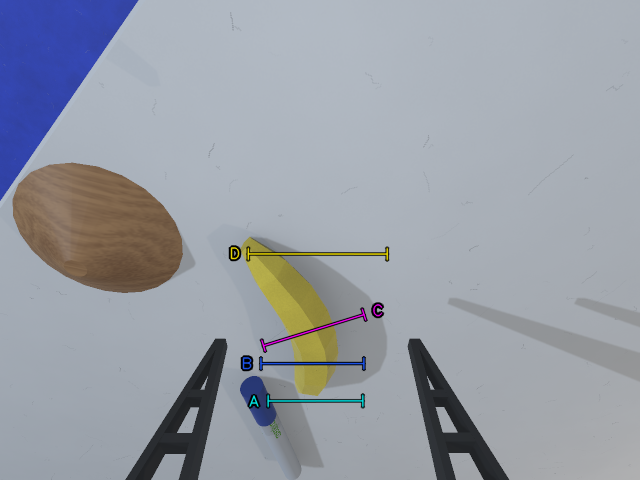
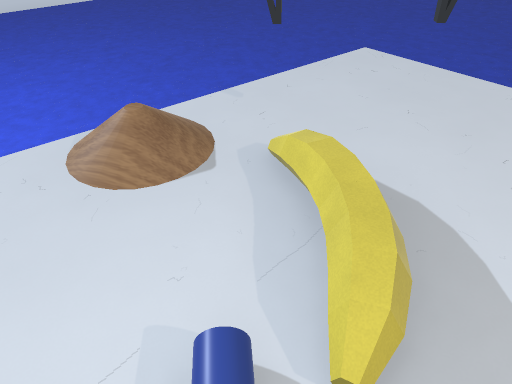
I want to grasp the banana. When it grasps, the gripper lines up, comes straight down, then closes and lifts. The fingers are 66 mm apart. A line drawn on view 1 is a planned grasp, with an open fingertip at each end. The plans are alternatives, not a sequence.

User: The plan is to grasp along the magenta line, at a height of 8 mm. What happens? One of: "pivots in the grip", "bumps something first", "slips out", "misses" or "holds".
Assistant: holds

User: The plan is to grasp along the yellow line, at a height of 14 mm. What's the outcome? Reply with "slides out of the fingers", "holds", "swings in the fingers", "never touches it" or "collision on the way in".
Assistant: never touches it
